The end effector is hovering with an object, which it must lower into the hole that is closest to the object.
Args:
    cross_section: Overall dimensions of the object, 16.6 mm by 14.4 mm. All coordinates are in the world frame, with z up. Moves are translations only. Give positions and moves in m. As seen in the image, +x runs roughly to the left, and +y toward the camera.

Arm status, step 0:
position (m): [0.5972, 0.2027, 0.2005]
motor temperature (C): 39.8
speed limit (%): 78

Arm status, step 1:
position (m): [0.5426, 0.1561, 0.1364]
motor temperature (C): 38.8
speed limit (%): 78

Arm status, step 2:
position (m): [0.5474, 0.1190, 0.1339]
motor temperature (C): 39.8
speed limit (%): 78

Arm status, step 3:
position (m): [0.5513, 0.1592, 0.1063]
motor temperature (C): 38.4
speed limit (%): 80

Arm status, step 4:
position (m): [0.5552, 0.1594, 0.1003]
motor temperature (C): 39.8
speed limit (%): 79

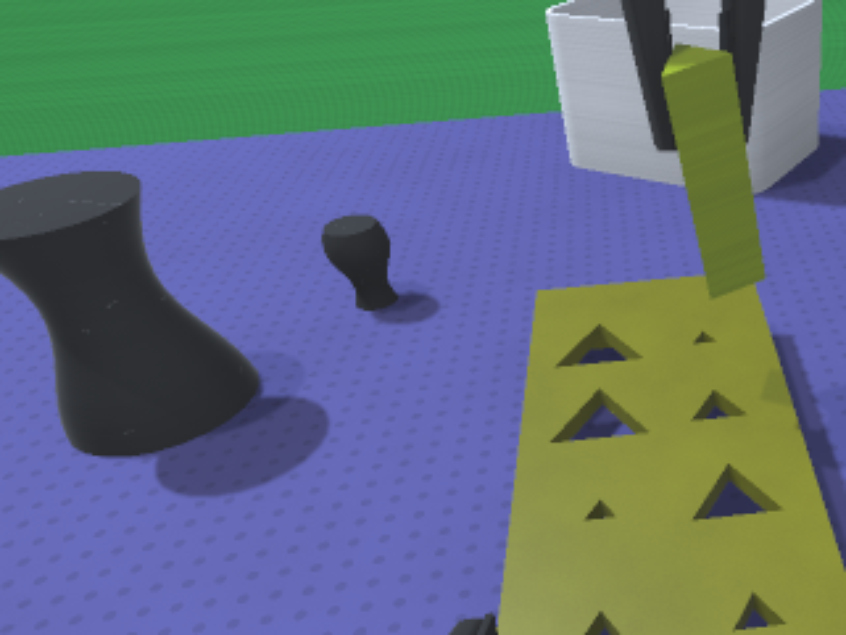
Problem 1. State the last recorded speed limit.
79%
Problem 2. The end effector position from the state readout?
[0.5552, 0.1594, 0.1003]
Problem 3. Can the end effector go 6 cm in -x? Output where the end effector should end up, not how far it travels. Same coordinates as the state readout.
[0.4952, 0.1594, 0.1003]
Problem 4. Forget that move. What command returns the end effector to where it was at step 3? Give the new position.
[0.5513, 0.1592, 0.1063]
